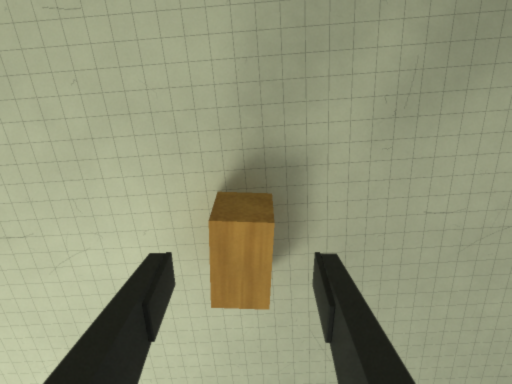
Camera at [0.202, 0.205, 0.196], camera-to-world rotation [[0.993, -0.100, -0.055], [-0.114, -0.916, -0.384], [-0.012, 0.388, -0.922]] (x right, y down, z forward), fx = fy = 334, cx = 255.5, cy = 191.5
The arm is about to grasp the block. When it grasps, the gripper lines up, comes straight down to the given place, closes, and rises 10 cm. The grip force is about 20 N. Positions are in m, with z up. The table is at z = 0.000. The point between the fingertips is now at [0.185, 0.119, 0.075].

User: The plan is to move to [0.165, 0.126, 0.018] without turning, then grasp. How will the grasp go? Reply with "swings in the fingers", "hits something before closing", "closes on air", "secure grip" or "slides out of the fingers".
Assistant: hits something before closing

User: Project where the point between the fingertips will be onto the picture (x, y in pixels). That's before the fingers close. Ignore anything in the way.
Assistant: [212, 203]
